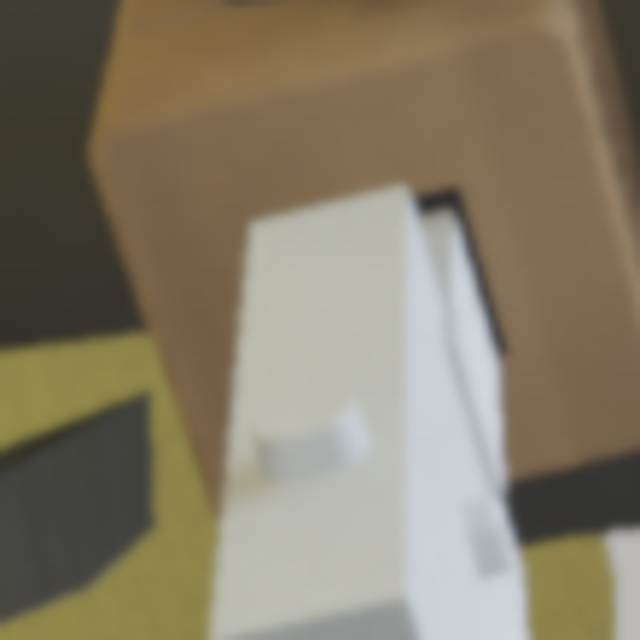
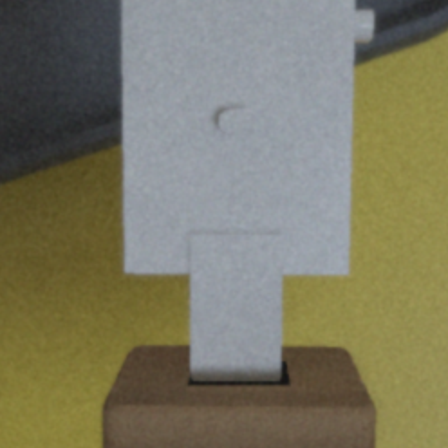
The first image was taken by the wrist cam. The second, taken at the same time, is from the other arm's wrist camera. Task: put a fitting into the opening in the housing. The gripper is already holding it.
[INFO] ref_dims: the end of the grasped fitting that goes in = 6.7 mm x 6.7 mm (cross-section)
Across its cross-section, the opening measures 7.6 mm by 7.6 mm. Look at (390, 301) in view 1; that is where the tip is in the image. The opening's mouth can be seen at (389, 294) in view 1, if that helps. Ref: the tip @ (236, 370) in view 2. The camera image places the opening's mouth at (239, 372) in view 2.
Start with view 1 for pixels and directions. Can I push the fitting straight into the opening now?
Yes. It's lined up and straight, so slide it straight in.
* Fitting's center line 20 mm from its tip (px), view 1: (388, 574)
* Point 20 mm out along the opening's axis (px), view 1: (385, 566)
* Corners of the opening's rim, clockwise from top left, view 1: (267, 231), (459, 184), (508, 355), (321, 399)
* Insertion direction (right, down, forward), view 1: [-0.01, -0.46, 0.89]
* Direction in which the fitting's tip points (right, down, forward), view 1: [-0.01, -0.46, 0.89]
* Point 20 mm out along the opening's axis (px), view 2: (241, 110)
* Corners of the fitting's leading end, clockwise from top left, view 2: (195, 359), (277, 360), (280, 382), (190, 381)
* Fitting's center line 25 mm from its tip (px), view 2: (238, 39)
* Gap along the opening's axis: 0.2 mm
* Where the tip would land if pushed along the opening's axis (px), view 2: (236, 372)
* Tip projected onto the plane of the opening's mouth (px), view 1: (390, 299)
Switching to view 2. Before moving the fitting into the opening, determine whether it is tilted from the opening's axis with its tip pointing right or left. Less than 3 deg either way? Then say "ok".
ok
